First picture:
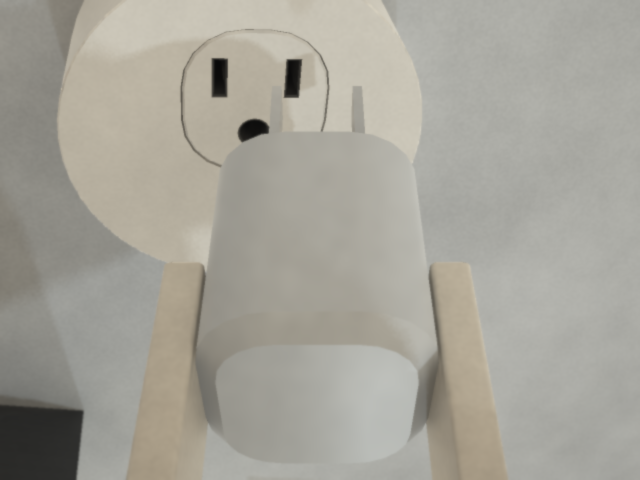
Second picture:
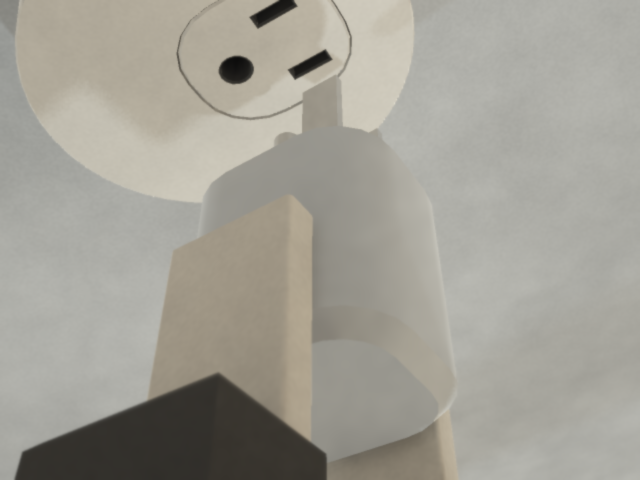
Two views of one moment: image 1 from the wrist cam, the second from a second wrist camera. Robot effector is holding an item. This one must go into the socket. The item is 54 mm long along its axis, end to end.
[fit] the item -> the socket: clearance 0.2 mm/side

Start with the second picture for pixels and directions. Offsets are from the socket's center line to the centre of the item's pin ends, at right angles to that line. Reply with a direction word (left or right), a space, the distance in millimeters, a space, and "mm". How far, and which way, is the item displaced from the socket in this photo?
right 5.5 mm
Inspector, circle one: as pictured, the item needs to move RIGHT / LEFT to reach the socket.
Left
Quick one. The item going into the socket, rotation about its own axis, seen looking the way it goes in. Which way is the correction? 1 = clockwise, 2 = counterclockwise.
1
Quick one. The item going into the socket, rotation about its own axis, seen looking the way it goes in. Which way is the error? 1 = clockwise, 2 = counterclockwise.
2
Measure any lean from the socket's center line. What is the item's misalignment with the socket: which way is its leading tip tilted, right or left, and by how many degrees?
Right, 9.1 degrees
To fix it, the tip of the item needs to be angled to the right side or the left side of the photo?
It needs to be angled to the left side.
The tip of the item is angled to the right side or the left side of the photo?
It is angled to the right side.
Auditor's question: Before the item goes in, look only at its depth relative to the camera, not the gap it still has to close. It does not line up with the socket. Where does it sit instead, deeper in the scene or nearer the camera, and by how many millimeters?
Deeper in the scene, 7.8 mm
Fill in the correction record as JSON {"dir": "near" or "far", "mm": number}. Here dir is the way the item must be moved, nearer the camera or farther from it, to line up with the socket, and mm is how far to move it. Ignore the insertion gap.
{"dir": "near", "mm": 7.8}
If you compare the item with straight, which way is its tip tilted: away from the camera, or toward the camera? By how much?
Away from the camera, 5.2 degrees
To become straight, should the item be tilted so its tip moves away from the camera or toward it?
It should be tilted so its tip moves toward the camera.
